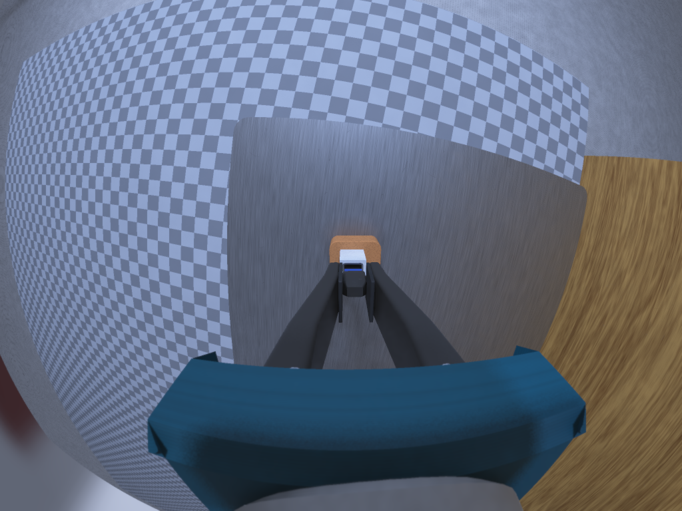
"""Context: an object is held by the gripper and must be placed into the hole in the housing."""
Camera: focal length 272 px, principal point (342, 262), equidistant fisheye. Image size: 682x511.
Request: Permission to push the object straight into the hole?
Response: Yes. It's lined up and straight, so slide it straight in.
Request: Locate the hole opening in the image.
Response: (352, 267)
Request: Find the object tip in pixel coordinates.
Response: (353, 271)
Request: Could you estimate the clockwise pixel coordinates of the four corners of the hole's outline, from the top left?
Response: (344, 264), (361, 264), (361, 271), (344, 271)
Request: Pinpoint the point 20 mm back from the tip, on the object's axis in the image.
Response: (354, 282)
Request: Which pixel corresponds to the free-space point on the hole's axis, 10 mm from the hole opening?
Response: (353, 272)
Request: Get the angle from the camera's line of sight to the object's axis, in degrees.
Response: 20
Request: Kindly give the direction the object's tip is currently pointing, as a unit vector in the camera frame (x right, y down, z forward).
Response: [0.01, -0.30, 0.95]
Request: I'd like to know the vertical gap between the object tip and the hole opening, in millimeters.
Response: 8.5
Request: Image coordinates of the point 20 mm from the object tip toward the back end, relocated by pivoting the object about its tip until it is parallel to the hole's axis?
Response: (354, 282)
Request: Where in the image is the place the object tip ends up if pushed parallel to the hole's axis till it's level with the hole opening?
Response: (352, 267)
